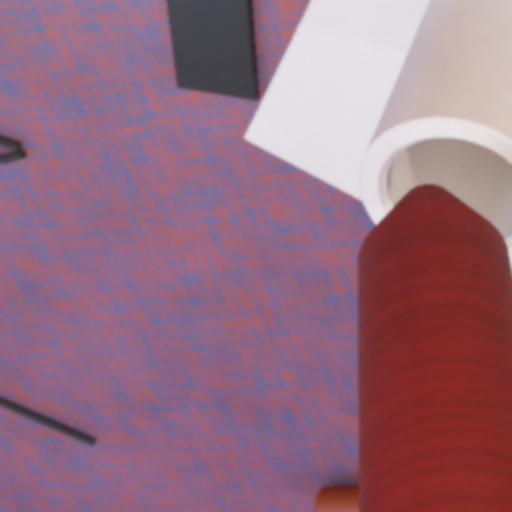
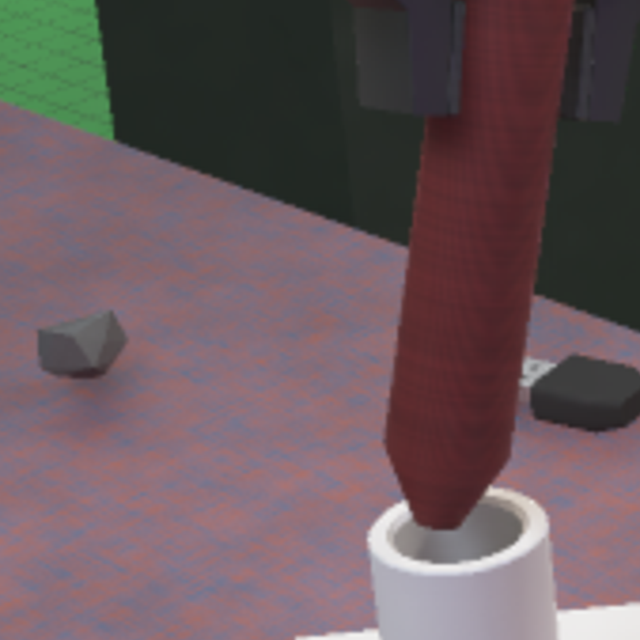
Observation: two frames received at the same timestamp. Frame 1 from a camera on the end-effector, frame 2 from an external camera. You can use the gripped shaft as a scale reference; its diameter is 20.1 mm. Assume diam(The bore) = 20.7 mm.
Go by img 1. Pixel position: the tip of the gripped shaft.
(427, 204)

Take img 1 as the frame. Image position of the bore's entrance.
(454, 199)

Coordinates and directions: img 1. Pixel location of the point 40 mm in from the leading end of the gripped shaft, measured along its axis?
(450, 441)

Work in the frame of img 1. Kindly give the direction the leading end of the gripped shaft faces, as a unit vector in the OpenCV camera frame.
[0.02, -0.47, 0.88]

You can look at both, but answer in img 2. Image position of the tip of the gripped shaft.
(437, 522)

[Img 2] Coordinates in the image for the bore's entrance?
(457, 528)

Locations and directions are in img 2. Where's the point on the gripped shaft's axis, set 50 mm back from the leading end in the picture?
(478, 215)

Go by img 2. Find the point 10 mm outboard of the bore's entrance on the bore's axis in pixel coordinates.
(451, 472)

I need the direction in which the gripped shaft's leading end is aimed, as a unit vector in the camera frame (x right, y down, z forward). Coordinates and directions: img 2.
[-0.14, 0.98, 0.17]

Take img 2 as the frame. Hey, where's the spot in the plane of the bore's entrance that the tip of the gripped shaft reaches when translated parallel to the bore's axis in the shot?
(438, 534)

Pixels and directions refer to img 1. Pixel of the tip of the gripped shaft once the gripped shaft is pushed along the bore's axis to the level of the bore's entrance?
(431, 195)

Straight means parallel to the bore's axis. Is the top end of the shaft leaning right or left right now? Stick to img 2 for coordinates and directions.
Right

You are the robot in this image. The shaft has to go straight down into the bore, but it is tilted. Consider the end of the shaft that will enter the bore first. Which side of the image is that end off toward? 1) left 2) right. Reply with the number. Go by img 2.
1

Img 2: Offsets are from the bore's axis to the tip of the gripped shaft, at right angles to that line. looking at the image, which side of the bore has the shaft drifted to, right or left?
left

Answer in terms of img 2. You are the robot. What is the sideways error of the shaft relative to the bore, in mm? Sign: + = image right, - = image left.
-3 mm

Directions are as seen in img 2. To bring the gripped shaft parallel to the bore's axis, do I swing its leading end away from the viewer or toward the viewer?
Away

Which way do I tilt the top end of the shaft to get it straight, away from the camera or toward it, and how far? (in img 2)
Toward the camera, 9 degrees

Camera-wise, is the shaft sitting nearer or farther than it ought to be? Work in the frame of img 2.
nearer
